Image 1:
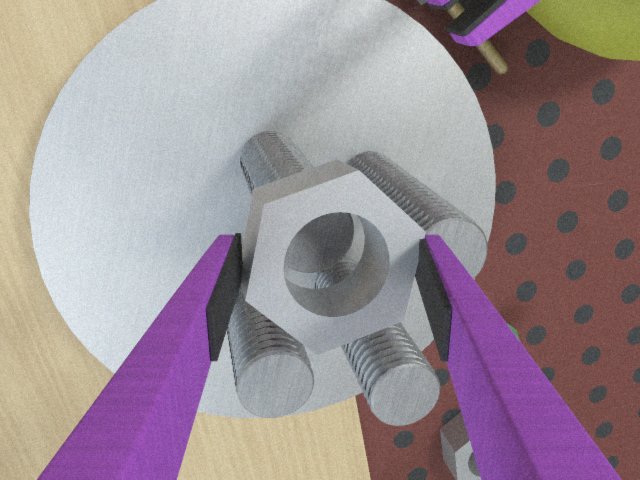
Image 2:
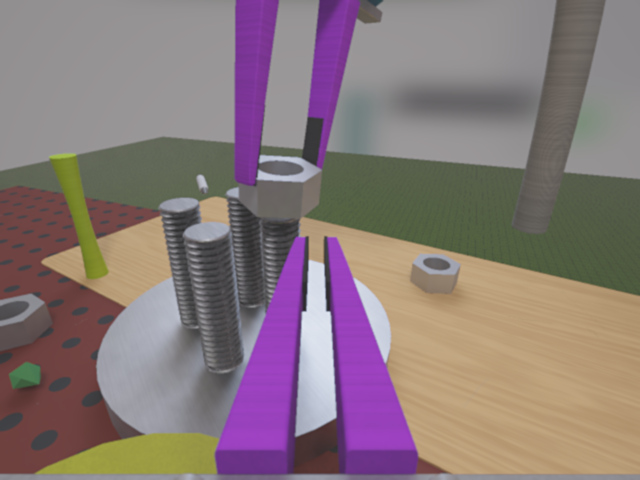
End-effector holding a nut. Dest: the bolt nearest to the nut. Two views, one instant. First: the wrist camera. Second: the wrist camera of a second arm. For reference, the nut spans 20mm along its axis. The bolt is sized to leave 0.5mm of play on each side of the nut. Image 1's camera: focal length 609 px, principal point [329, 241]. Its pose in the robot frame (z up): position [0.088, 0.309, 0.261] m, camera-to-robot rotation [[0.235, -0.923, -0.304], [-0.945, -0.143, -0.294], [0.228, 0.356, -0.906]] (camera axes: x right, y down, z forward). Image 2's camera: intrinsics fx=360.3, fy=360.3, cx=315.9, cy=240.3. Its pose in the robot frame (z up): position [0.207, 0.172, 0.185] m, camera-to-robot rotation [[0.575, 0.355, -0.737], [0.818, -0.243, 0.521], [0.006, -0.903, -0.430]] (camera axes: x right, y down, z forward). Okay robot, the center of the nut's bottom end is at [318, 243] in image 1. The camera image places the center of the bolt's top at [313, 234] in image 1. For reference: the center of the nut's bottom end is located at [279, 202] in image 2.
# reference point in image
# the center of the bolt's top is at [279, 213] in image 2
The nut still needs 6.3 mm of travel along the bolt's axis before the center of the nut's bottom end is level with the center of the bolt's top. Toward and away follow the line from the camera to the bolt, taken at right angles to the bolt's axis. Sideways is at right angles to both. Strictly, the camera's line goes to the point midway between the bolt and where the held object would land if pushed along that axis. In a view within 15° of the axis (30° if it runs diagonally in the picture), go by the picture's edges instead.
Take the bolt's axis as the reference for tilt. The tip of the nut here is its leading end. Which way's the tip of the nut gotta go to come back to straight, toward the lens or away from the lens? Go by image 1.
Toward
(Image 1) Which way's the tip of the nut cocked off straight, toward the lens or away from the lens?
Away
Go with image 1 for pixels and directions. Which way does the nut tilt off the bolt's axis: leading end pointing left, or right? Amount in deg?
Left, 3 deg
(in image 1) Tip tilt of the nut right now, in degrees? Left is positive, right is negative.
+3°
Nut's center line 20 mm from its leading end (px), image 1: [337, 265]
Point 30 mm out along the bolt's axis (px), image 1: [340, 281]
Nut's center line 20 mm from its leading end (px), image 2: [280, 168]
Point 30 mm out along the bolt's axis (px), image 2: [277, 160]
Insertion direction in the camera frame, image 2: [-0.01, 0.90, 0.43]
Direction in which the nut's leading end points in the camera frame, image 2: [-0.09, 0.86, 0.50]
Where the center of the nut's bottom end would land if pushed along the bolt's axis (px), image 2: [279, 213]
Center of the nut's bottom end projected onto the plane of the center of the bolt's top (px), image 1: [313, 234]
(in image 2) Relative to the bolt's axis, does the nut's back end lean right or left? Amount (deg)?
Right, 4 deg
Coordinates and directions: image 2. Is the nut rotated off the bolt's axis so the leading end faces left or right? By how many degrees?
Left, 4 deg
